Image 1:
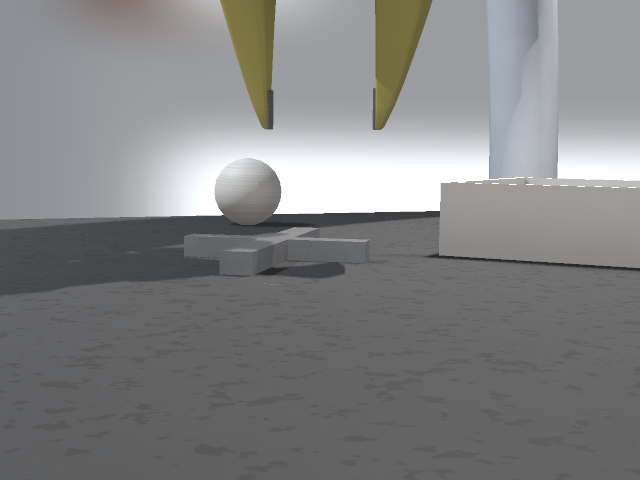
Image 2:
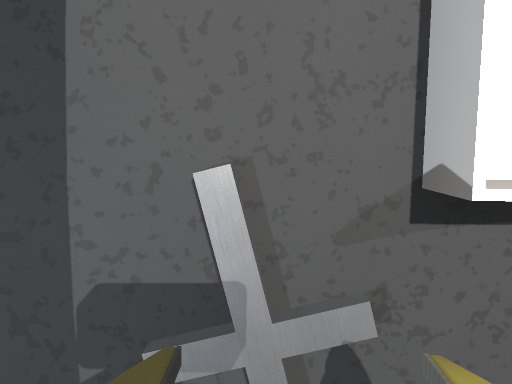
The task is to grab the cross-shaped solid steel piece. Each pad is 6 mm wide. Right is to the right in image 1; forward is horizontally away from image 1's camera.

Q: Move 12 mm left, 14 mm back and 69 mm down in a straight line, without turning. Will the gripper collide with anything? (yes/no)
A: yes
